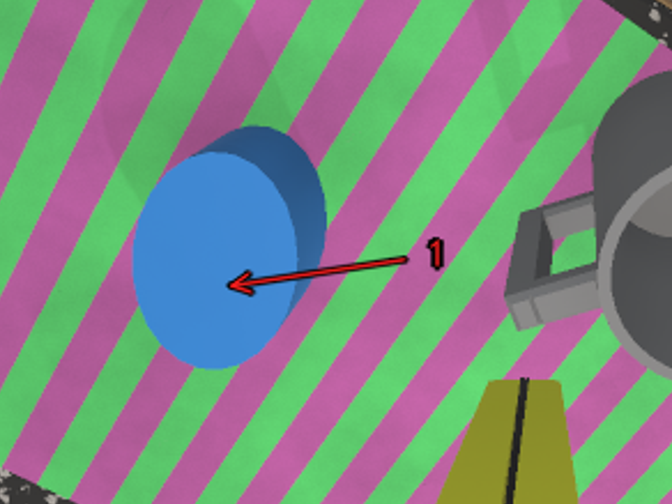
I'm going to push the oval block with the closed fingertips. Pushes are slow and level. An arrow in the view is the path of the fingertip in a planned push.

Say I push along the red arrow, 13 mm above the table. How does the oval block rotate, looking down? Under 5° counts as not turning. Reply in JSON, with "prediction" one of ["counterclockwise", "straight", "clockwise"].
{"prediction": "clockwise"}
